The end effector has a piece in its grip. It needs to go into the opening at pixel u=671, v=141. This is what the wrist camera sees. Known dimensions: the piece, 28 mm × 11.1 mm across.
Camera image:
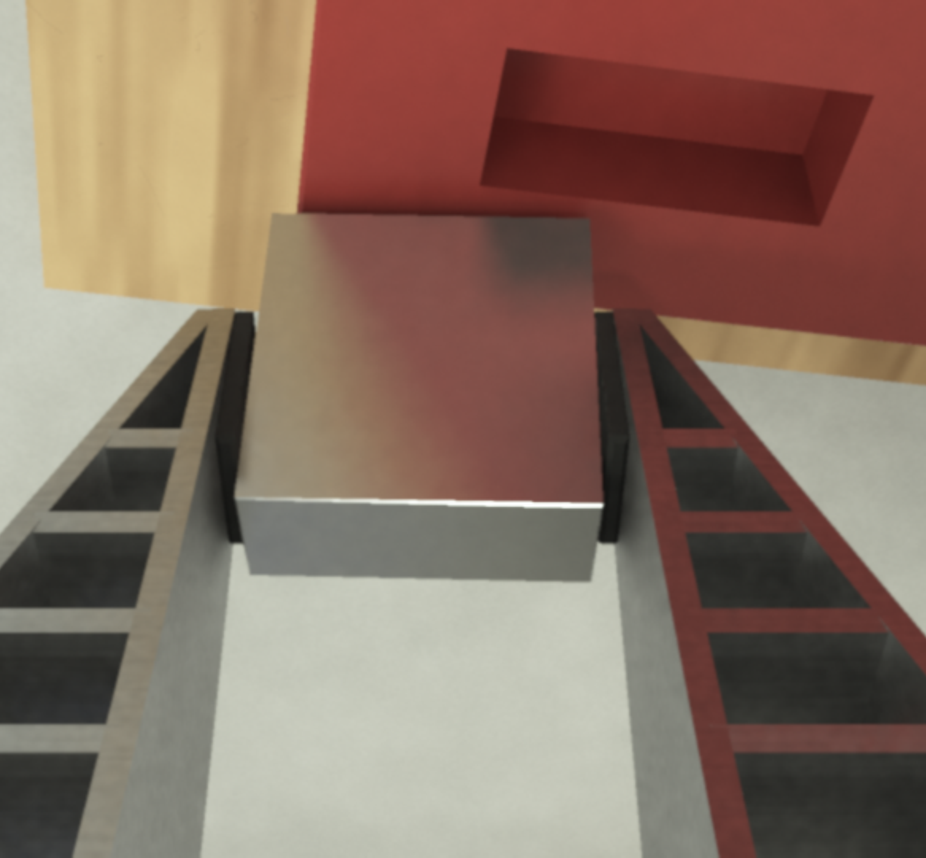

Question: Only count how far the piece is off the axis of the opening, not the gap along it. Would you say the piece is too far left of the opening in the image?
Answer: Yes
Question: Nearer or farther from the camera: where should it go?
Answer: nearer
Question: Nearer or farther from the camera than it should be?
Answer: farther
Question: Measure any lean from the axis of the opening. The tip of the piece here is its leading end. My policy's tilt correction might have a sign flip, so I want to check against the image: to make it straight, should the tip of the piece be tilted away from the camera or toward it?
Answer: The tip should be tilted away from the camera.
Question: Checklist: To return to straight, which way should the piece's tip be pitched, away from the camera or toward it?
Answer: The tip should be pitched 6° away from the camera.
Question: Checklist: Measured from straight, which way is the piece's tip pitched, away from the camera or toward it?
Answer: The tip is pitched 6° toward the camera.
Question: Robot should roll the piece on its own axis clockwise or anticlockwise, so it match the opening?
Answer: clockwise
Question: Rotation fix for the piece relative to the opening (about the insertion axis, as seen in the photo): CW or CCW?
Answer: CW
